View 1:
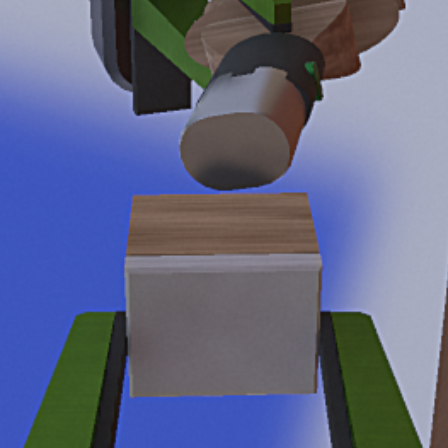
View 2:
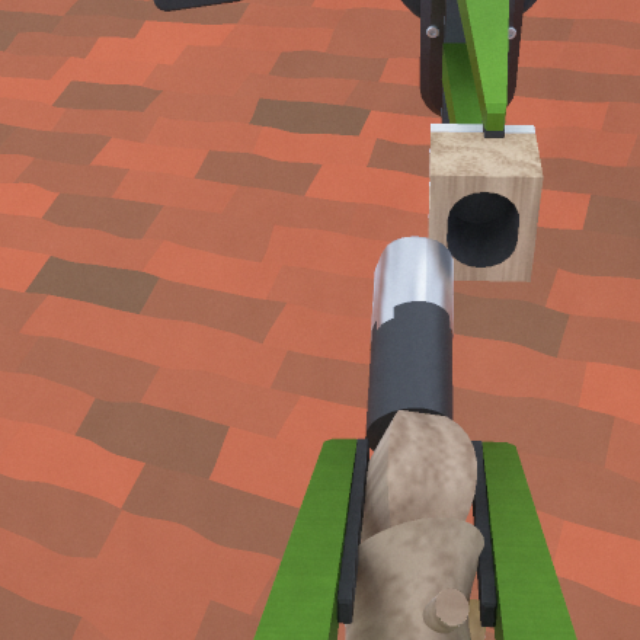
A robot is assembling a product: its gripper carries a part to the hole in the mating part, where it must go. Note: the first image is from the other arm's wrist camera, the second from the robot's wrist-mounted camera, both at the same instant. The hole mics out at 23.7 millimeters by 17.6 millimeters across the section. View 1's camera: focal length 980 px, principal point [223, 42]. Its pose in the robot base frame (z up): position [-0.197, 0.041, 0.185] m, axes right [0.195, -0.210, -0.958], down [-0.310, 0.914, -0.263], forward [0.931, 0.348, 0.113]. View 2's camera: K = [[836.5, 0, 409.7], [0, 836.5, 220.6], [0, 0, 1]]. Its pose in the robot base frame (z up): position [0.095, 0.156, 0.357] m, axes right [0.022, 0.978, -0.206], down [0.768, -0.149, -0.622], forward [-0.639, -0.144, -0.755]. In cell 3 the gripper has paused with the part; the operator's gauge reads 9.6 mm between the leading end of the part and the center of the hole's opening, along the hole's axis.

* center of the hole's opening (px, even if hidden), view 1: [220, 254]
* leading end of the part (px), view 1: [234, 152]
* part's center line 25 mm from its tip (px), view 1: [257, 100]
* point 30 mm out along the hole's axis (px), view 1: [216, 177]
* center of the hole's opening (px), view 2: [482, 231]
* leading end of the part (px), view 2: [413, 264]
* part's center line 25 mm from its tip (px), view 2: [410, 356]
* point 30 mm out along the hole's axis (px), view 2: [488, 316]
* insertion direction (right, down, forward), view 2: [0.02, -0.61, 0.79]
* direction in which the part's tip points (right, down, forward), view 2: [0.02, -0.78, 0.63]
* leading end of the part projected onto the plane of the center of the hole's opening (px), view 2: [414, 239]
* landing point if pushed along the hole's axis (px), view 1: [236, 176]
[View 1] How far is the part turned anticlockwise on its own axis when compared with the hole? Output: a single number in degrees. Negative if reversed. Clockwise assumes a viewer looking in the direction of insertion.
-15
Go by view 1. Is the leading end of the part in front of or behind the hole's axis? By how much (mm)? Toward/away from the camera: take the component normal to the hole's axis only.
17 mm in front
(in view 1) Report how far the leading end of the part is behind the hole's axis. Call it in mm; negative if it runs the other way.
-17
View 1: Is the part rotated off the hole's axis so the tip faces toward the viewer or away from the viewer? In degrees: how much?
1° toward
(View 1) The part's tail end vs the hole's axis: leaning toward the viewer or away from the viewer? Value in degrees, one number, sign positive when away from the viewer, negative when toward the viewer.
1
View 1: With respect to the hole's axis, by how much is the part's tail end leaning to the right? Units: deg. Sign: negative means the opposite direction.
14
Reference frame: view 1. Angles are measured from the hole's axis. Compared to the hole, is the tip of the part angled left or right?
Left.
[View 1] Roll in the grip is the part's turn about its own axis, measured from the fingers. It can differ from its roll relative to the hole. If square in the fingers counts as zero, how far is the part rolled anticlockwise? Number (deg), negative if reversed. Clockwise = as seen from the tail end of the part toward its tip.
-15
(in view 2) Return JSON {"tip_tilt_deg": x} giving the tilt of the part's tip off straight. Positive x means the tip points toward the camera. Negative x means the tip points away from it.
{"tip_tilt_deg": 14}
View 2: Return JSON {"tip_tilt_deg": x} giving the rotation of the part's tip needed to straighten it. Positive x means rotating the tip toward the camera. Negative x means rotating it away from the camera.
{"tip_tilt_deg": -14}
